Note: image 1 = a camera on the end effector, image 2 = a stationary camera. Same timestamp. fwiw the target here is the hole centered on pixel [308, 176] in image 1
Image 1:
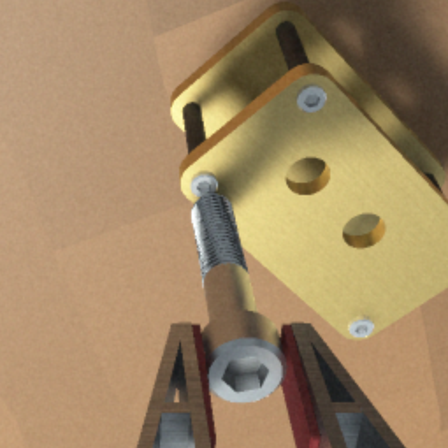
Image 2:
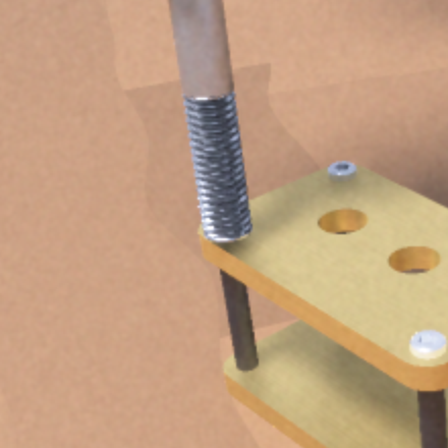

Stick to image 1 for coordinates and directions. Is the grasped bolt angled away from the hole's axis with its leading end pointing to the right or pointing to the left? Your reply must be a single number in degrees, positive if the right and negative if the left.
-1
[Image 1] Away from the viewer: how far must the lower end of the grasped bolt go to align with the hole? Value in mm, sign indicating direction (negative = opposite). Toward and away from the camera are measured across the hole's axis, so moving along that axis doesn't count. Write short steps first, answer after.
Image 1: leading end at [211, 210], hole at [308, 176]
Image 2: leading end at [228, 232], hole at [343, 221]
Let g be the gap along the axis, d the offset away from image 1's camera, and s the offset to the right in image 1
s ≈ -23.3 mm
In image 1 it looks 0.5 mm out along the axis: 0.56 g + 0.83 d + 0.08 s = 0.5
In image 2 it looks -0.1 mm out along the axis: 0.87 g - 0.49 d + 0.07 s = -0.1
Solving: g = 2.4 mm, d = 1.2 mm
Answer: -1.2
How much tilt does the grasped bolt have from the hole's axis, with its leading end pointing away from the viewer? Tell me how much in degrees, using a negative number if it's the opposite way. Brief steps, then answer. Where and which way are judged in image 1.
If it were straight, the grasped bolt would be seen about 35° from end-on
It's seen about 31° from end-on
Its tail end leans 35 - 31 = 4° toward the viewer, so its leading end points away from the viewer
Answer: 4
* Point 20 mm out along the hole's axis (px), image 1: [324, 225]
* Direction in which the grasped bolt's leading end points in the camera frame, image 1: [0.00, -0.56, 0.83]
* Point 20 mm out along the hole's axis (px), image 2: [334, 132]
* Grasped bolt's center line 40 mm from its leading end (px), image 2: [200, 36]
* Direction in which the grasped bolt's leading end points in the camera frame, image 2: [0.02, 0.86, 0.51]
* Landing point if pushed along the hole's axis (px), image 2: [229, 242]
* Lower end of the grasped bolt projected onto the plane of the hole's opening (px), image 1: [210, 205]
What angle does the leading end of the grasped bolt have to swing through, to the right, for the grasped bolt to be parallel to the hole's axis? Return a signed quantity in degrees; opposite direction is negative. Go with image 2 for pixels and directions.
1
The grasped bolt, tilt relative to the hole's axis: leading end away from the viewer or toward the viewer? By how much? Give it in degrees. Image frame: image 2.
Toward, 4°
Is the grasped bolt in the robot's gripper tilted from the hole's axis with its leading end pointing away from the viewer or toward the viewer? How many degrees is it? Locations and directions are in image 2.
Toward, 4°
